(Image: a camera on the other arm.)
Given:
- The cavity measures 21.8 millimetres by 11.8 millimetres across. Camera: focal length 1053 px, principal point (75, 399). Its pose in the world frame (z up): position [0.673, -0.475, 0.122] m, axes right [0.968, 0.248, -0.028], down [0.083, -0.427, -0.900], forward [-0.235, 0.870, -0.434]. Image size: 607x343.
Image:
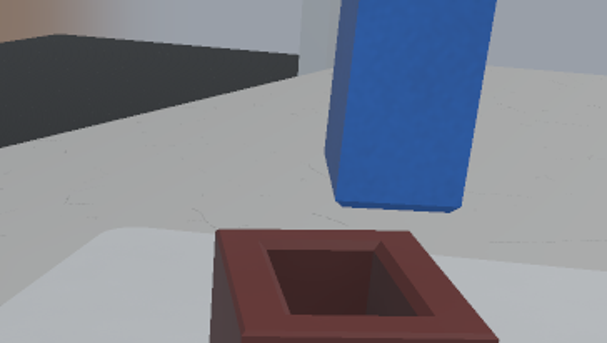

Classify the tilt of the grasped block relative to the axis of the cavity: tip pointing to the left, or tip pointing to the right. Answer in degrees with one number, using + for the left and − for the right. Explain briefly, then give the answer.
Tip at (384, 184)
10 mm back along its center line: (399, 78)
If it were straight, that would be at (397, 79)
The difference has a component of 1.7 px to the right
At about 11.12 px/mm, that's 1.7 / 11.12 = 0.2 mm
Its tail end leans asin(0.2 / 10) = 1° that way, so its tip points to the left
Answer: 1

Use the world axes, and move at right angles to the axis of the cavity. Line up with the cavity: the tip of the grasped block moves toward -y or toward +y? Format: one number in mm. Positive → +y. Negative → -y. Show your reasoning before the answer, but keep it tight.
Move to the right ≈ -3.5 mm, along [1.00, -0.02, -0.02]
Move away from the viewer ≈ -0.8 mm, along [0.02, 1.00, -0.01]
y: -3.5 × -0.02 + -0.8 × 1.0 = -0.7 mm
Answer: -0.7

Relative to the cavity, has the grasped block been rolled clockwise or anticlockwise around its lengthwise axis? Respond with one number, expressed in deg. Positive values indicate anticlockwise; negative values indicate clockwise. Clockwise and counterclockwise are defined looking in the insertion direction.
-7

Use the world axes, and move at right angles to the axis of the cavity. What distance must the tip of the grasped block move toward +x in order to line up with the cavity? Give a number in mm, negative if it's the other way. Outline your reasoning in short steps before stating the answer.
Move to the right ≈ -3.5 mm, along [1.00, -0.02, -0.02]
Move away from the viewer ≈ -0.8 mm, along [0.02, 1.00, -0.01]
x: -3.5 × 1.0 + -0.8 × 0.02 = -3.5 mm
Answer: -3.5

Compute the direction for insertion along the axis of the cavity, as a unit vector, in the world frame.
[-0.02, -0.01, -1.00]

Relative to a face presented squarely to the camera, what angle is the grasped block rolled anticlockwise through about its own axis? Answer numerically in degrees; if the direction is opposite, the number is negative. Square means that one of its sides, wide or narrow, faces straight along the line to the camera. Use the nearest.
7

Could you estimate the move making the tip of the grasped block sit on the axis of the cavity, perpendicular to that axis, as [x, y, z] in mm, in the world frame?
[-3.5, -0.7, 0.1]

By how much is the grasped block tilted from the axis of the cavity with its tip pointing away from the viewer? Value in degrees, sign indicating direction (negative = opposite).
-1

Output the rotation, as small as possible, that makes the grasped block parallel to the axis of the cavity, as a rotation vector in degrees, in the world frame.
[1, -1, 0]
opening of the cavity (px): (337, 274)
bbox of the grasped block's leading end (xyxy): [330, 161, 449, 213]
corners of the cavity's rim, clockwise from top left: (266, 241), (374, 242), (423, 313), (293, 311)
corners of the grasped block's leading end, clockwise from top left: (330, 161), (421, 165), (449, 213), (342, 207)
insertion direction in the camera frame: [0.01, 0.90, 0.43]
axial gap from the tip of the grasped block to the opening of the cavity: 9.2 mm
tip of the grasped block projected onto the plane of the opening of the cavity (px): (373, 274)
